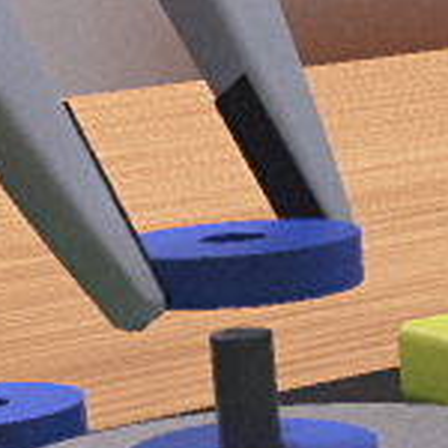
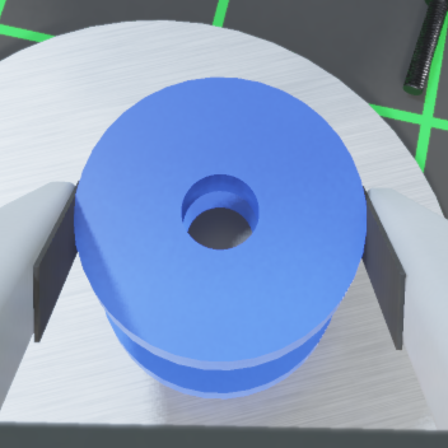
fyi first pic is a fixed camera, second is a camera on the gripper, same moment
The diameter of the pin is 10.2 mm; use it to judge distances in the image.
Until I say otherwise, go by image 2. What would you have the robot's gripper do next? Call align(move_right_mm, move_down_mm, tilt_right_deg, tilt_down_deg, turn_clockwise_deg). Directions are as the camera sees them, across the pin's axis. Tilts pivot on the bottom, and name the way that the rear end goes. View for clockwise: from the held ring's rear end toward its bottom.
align(-0.1, 0.0, 0, 0, 0)
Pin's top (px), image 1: (240, 332)
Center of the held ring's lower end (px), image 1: (236, 287)
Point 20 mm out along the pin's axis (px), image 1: (230, 209)
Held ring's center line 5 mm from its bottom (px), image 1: (234, 256)
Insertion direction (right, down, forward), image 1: [0.09, 0.99, 0.06]
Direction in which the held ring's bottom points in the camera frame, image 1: [0.09, 0.99, 0.06]
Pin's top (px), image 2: (219, 239)
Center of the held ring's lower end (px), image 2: (220, 226)
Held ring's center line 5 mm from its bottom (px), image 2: (220, 217)
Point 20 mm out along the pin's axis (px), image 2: (220, 202)
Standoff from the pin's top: 7 mm
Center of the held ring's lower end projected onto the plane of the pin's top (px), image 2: (220, 239)
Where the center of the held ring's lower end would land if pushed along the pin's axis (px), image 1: (240, 333)
